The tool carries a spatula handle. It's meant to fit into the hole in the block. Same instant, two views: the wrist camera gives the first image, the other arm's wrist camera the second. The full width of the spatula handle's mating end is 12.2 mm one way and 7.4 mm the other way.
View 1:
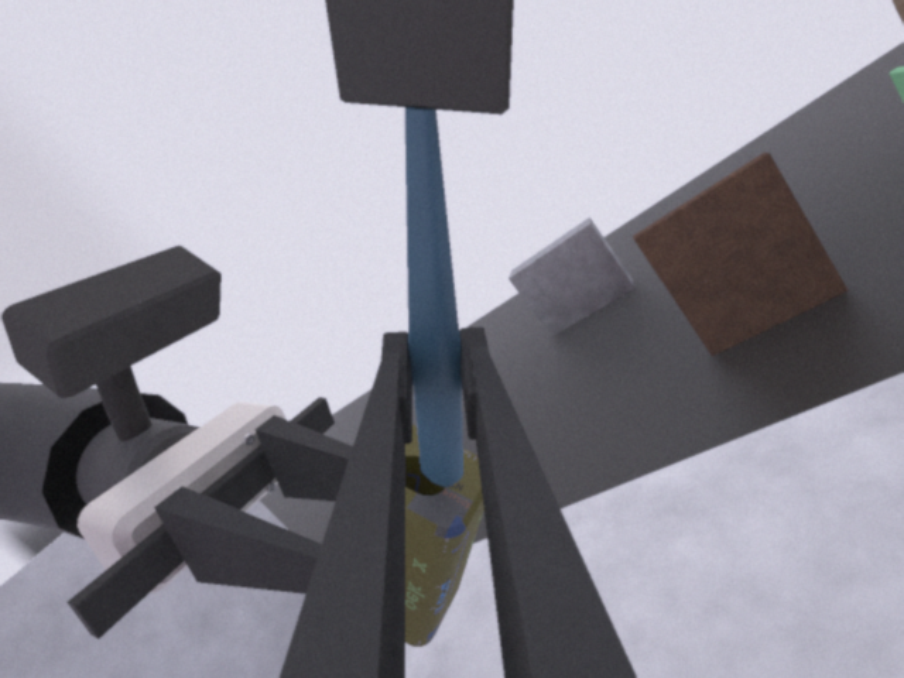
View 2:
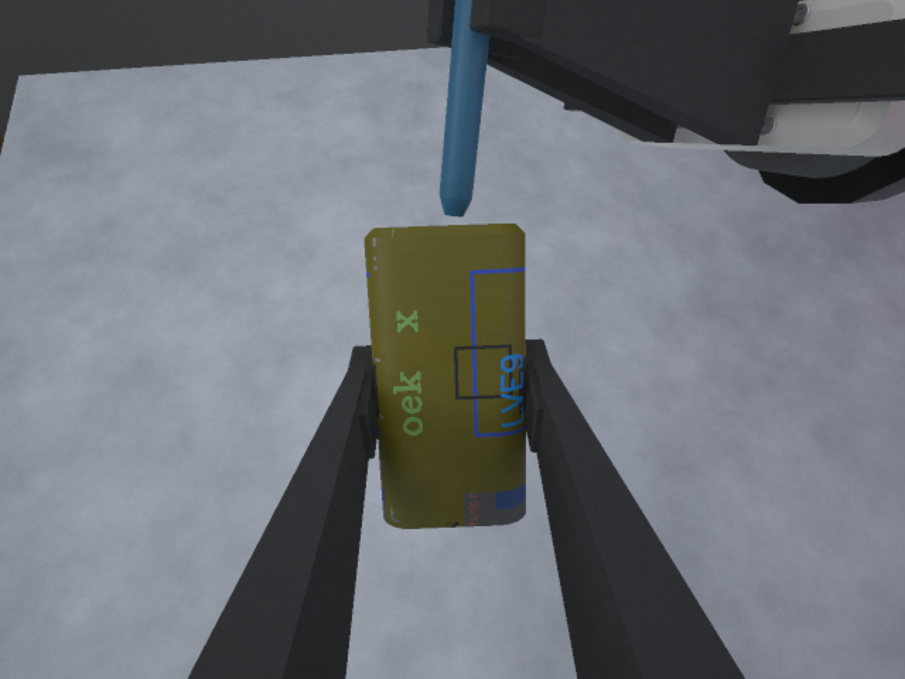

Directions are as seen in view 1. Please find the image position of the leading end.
(442, 478)
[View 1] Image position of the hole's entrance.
(419, 474)
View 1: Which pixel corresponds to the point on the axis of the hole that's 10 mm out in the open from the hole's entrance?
(424, 450)
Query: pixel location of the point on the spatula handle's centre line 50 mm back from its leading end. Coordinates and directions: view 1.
(434, 335)
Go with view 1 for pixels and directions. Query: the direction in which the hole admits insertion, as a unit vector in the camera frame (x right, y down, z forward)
[-0.16, 0.82, 0.55]
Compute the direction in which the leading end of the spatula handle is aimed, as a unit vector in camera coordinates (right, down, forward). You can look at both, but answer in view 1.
[0.03, 0.80, 0.60]
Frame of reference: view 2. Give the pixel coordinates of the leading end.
(453, 214)
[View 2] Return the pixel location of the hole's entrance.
(455, 226)
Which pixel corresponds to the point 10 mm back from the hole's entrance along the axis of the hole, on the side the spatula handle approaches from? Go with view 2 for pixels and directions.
(454, 179)
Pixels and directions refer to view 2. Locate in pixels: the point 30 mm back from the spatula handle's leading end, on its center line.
(467, 69)
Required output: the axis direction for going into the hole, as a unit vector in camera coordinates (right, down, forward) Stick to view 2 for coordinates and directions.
[0.03, 0.98, 0.20]
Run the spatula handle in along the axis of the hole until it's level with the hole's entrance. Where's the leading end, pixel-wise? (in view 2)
(454, 227)
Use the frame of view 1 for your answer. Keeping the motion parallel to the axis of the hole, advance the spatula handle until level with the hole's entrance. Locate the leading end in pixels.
(441, 485)
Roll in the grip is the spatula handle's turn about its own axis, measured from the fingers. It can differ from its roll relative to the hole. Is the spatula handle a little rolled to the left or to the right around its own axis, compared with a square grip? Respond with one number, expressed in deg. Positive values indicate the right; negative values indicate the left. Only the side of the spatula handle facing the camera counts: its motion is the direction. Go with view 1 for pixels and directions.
-28.7
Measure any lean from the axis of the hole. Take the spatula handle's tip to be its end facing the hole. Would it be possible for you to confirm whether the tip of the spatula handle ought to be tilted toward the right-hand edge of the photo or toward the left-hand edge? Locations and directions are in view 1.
It ought to be tilted toward the left-hand edge.
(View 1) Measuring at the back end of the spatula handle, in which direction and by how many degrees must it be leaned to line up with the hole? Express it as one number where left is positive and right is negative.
-10.5°
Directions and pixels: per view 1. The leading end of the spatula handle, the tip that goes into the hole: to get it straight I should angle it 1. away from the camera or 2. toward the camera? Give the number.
2
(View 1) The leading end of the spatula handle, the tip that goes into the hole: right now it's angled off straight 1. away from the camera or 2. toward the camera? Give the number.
1
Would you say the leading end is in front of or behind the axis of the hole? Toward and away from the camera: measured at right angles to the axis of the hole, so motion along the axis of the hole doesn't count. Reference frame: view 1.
in front
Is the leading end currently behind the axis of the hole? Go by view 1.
no
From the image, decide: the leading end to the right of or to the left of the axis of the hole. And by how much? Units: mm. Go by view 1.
right, 7 mm
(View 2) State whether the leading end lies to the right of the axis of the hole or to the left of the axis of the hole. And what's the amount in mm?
0 mm
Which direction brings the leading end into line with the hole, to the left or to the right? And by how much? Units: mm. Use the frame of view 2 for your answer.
0 mm
